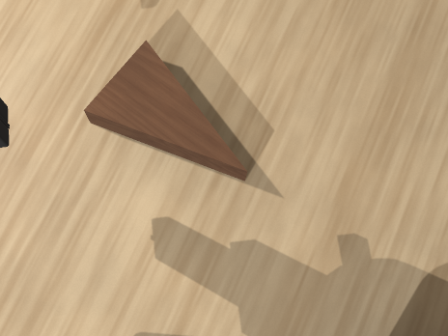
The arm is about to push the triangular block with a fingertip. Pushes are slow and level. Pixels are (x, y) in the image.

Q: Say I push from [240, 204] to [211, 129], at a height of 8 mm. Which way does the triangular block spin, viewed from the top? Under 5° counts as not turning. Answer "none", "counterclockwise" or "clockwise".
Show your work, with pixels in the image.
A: In the image, it goes mostly up.
The center of mass is at [159, 112].
The push's line passes right of the center of mass.
Pushing up, right of the center of mass, turns it counterclockwise.
Answer: counterclockwise
